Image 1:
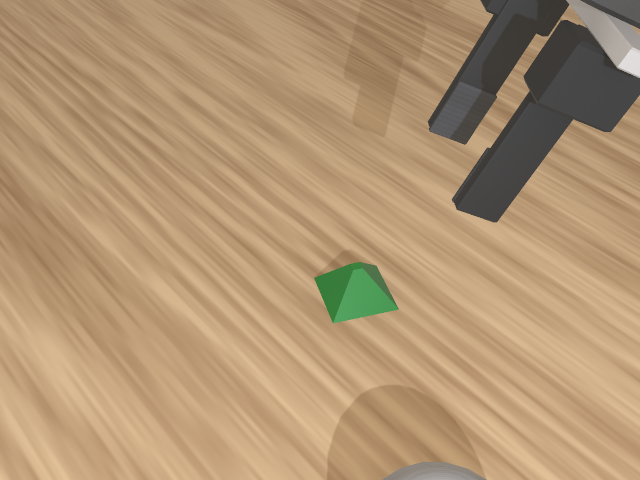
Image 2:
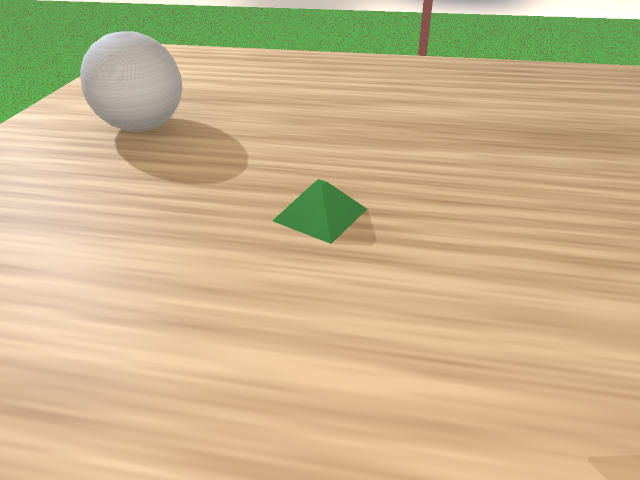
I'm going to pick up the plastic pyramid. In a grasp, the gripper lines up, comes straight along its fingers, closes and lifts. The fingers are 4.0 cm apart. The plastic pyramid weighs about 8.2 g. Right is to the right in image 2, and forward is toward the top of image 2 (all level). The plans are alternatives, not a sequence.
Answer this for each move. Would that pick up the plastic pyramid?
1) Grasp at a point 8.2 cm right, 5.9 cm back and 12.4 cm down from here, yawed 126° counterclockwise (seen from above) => No.
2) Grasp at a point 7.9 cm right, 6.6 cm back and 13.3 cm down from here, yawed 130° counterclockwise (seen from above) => No.
